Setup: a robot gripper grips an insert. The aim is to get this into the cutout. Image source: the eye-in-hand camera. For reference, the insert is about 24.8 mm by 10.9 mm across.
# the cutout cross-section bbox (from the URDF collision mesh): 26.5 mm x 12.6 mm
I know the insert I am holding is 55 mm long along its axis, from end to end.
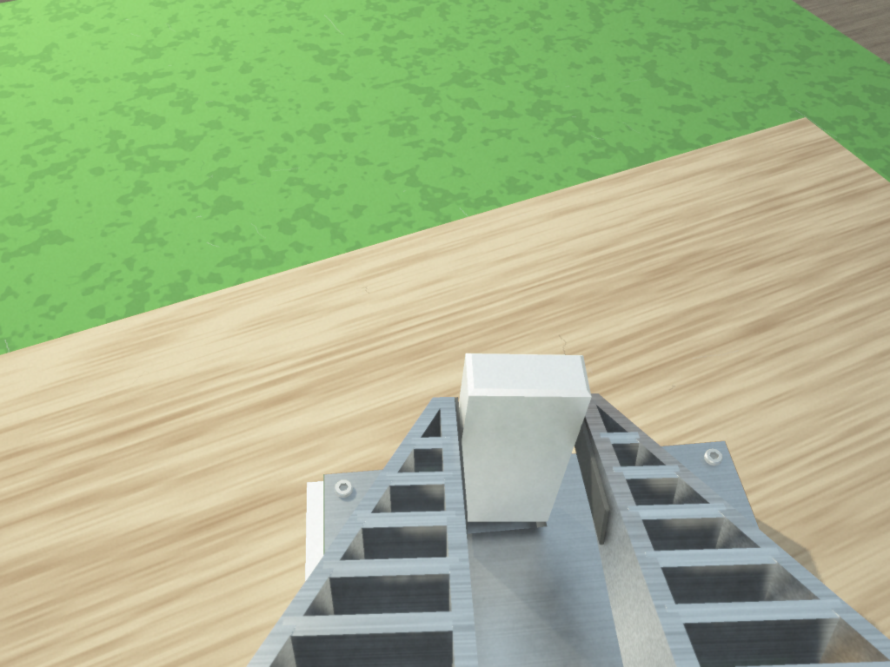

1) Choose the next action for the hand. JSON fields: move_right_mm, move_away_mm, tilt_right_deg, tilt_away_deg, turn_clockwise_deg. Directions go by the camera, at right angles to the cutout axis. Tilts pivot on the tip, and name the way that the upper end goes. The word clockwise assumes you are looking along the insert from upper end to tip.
{"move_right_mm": -0.9, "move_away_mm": 0.7, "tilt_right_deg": -3, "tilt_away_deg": -1, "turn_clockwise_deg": -4}
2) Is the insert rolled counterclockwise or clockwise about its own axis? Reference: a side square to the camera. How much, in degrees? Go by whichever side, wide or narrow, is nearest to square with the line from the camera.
Counterclockwise, 17 deg
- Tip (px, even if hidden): [496, 504]
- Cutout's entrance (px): [492, 508]
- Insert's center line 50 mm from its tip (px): [524, 386]
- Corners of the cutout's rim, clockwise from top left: [439, 491], [538, 483], [547, 526], [444, 535]
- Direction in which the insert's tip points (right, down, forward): [-0.07, 0.66, 0.75]
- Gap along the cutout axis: 4.2 mm
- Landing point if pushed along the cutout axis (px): [495, 511]
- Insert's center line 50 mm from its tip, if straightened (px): [510, 388]
